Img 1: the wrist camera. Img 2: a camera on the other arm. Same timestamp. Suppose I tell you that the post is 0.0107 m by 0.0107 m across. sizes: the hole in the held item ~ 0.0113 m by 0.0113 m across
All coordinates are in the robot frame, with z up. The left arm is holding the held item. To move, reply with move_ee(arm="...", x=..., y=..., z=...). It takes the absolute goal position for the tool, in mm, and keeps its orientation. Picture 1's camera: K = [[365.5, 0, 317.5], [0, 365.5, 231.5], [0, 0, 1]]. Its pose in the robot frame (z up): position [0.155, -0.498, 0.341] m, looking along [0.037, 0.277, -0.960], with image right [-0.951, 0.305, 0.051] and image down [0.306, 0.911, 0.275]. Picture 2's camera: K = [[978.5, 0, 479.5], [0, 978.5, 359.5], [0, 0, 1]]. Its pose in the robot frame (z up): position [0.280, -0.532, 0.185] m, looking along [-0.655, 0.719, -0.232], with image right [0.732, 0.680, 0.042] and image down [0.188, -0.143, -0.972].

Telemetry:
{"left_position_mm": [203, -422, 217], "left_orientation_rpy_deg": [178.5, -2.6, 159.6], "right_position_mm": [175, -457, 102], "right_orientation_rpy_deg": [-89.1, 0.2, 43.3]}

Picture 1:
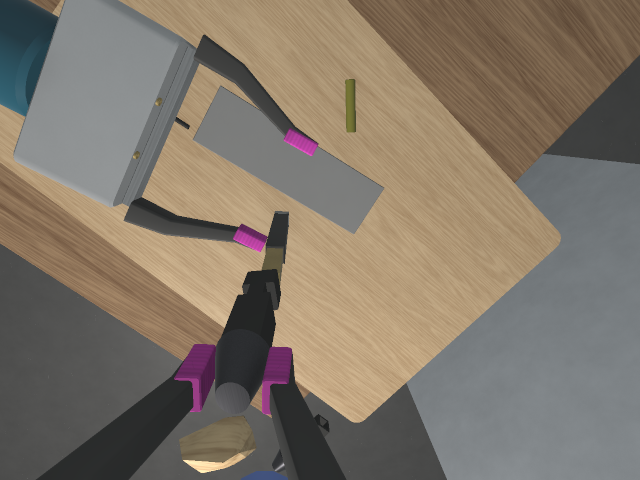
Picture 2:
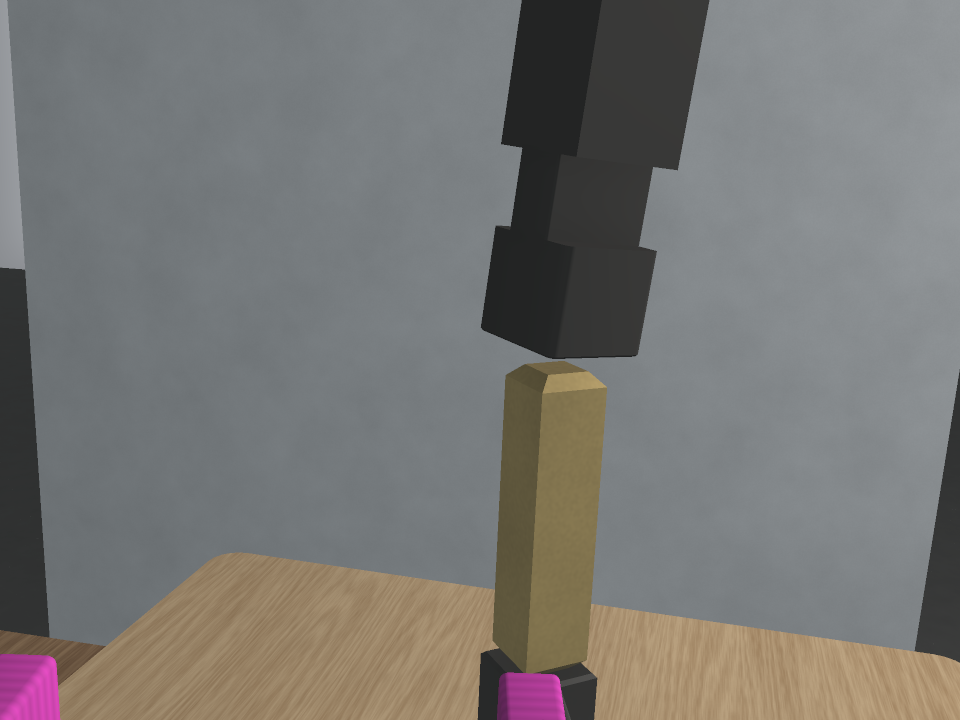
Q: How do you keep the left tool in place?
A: move_ee(arm="left", x=203, y=-422, z=217)

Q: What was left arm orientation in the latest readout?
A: [178.5, -2.6, 159.6]

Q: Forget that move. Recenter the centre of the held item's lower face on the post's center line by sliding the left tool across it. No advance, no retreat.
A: move_ee(arm="left", x=201, y=-420, z=217)
